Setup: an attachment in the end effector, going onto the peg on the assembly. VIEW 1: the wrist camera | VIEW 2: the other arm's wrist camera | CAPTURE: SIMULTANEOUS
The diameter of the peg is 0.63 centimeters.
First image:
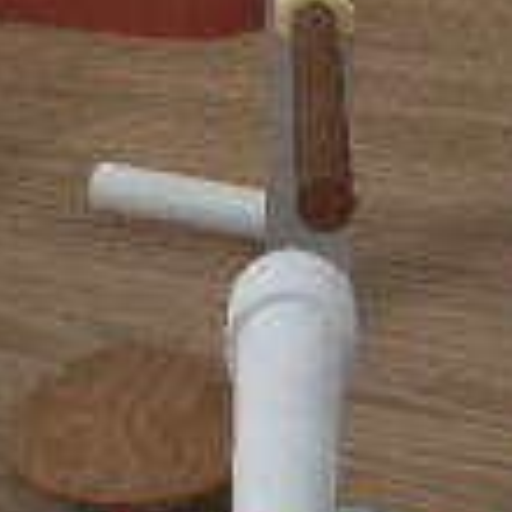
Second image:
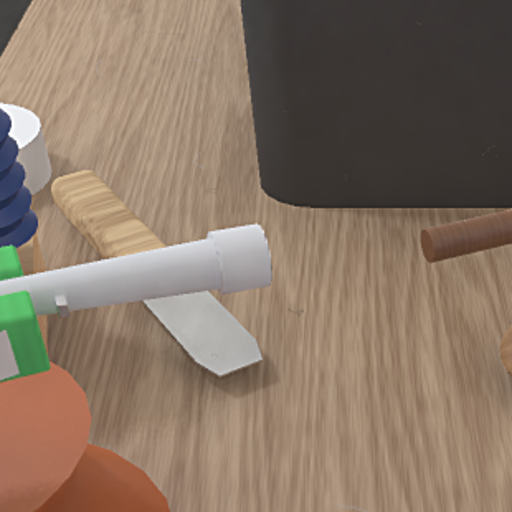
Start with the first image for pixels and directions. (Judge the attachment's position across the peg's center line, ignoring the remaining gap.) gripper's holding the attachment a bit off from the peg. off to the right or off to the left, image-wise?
to the left
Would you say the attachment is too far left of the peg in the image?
Yes
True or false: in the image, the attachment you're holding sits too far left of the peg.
True
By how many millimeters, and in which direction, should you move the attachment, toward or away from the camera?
3.7 mm away from the camera
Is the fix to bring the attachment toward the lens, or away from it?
Away from the lens, 3.7 mm.
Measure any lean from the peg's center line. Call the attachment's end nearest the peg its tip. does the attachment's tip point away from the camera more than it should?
yes
